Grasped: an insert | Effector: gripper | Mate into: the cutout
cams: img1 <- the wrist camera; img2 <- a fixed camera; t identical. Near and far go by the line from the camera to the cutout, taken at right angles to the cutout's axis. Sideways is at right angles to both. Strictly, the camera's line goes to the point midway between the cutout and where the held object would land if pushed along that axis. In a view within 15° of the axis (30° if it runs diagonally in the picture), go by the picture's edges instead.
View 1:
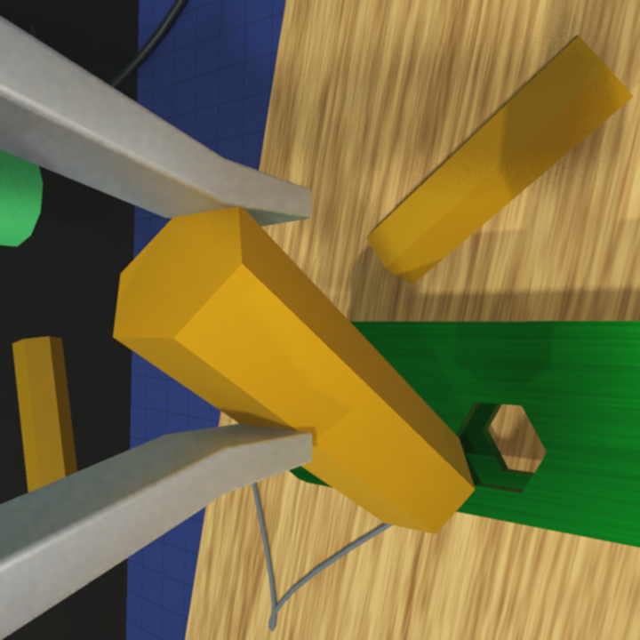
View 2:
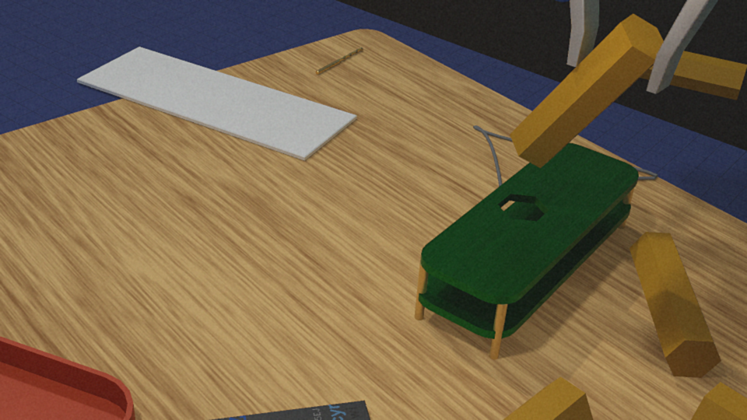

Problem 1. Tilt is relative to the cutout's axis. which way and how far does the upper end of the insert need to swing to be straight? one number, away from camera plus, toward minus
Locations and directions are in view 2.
+14°
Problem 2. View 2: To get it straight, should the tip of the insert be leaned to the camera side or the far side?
Lean it 14° to the camera side.
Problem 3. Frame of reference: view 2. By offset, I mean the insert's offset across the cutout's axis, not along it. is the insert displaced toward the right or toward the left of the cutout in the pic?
toward the left
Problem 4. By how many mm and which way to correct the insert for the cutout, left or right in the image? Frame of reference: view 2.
1 mm right
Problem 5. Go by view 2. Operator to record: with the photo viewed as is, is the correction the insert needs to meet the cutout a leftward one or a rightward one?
Rightward
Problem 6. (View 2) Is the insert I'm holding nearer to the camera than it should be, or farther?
It's farther than it should be.
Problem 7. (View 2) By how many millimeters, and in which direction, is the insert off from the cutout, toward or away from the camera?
6 mm away from the camera
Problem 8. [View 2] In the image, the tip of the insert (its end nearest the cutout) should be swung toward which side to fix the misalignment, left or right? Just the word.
right
